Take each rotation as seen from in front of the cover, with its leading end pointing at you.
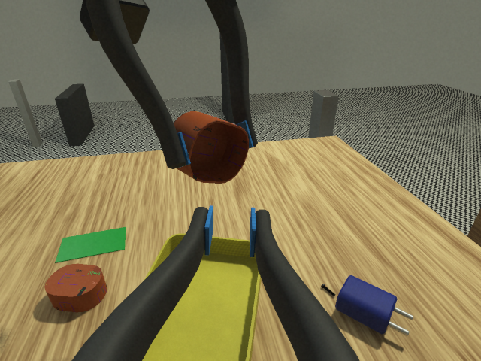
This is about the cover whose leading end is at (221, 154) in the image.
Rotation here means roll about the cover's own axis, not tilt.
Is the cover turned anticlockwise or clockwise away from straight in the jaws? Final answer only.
Clockwise
